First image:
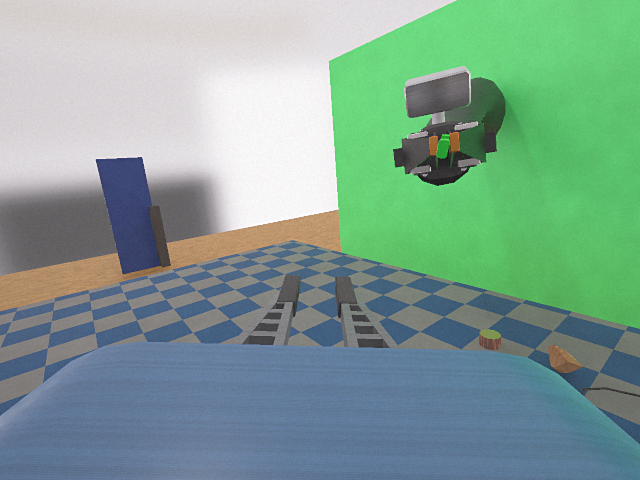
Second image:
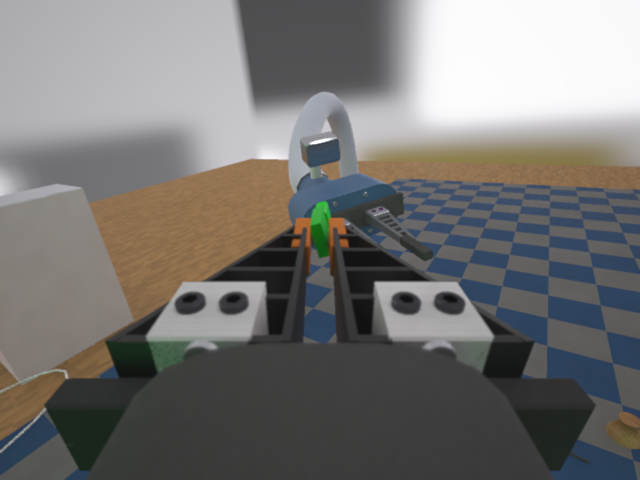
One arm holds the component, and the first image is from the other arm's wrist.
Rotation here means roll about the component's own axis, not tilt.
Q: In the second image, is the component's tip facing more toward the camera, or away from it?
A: away
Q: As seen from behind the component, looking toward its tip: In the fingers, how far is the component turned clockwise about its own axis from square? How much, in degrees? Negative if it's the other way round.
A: -16
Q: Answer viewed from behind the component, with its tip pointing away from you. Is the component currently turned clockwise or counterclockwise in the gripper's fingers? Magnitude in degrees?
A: counterclockwise, 16°
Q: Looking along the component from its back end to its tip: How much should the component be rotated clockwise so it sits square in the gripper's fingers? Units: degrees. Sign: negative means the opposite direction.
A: 16
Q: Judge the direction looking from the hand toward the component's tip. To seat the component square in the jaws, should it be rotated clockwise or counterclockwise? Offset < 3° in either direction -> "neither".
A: clockwise
